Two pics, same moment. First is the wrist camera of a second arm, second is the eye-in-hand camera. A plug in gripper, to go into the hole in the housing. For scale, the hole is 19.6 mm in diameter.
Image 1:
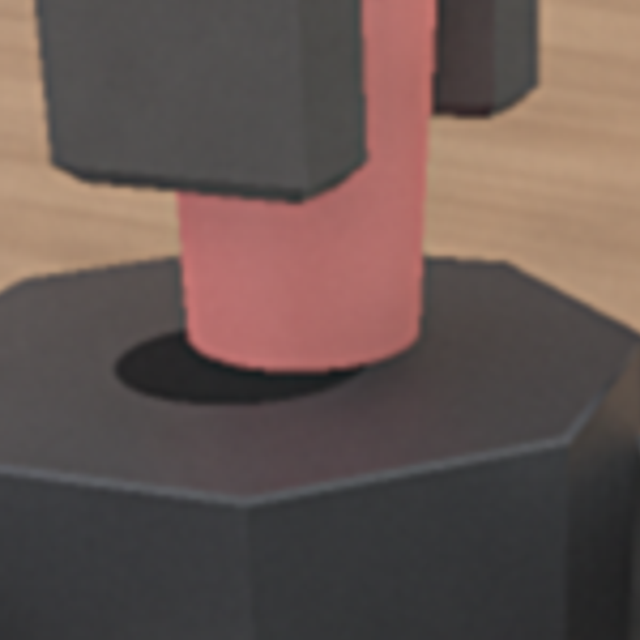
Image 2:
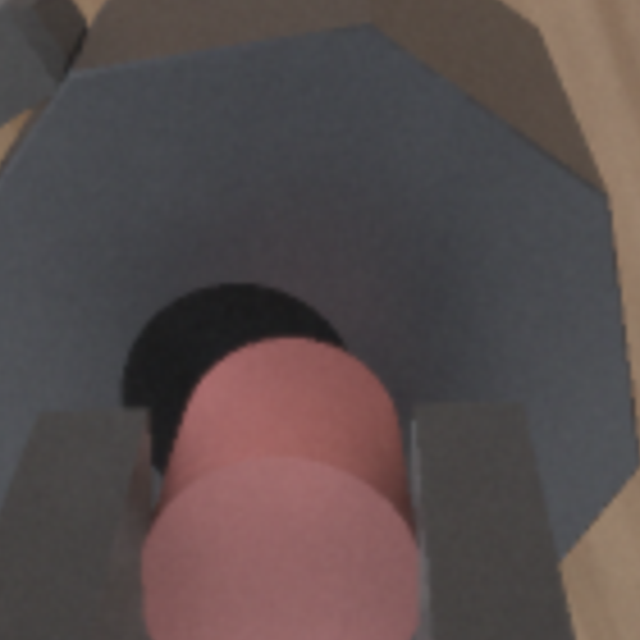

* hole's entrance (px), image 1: (240, 361)
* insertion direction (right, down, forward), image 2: [-0.01, -0.38, 0.92]
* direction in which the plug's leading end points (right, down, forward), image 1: [0.02, 0.91, 0.41]
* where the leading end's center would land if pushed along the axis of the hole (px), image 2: (291, 432)
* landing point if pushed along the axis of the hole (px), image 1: (304, 351)
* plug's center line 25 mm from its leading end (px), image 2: (281, 577)
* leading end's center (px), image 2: (291, 440)
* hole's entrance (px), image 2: (240, 396)
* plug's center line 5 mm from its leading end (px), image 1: (302, 268)
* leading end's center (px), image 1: (303, 330)
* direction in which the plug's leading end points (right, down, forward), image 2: [0.00, -0.40, 0.92]
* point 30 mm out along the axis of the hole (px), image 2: (218, 550)

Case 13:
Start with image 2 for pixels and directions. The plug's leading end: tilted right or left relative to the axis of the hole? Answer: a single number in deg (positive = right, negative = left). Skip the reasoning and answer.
-0.1
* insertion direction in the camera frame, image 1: [0.04, 0.92, 0.40]

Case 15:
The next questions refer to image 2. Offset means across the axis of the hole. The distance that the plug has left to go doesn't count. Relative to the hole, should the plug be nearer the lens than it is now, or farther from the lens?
Nearer

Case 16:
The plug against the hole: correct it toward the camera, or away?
toward the camera

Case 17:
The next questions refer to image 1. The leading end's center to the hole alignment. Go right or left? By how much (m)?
left, 0.0050 m

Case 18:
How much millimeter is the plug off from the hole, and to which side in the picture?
5.0 mm to the right
